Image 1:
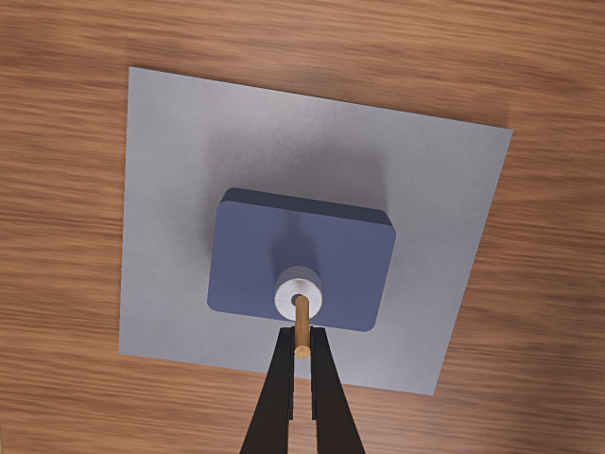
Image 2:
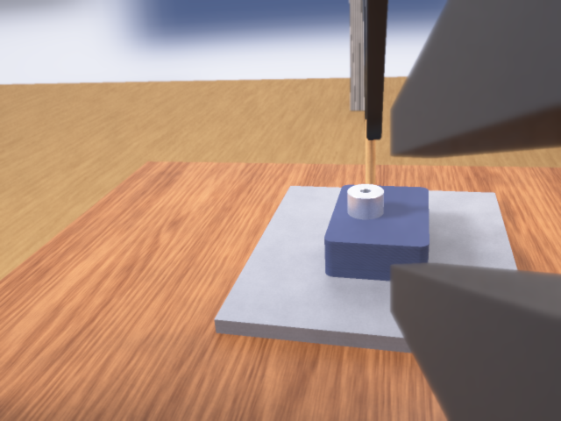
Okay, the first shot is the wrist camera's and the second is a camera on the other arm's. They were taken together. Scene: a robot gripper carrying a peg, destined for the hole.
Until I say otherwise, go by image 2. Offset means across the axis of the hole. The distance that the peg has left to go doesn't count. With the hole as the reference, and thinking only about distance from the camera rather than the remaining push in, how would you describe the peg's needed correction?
Further from the camera
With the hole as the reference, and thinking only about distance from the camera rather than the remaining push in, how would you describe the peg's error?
Closer to the camera than the target
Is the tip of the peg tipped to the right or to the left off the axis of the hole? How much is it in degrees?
0°
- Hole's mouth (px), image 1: x=298, y=300
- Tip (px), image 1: x=302, y=301
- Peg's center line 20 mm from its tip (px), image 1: x=302, y=329
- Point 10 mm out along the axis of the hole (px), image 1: x=298, y=313
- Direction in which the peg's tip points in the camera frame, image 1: [0.00, -0.35, 0.94]
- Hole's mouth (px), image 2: x=365, y=190
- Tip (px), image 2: x=370, y=182
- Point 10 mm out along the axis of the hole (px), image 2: x=365, y=173
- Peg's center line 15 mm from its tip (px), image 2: x=370, y=155
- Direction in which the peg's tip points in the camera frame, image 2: [0.07, 0.91, 0.42]
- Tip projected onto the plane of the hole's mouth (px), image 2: x=370, y=191
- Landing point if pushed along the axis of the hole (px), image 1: x=302, y=295
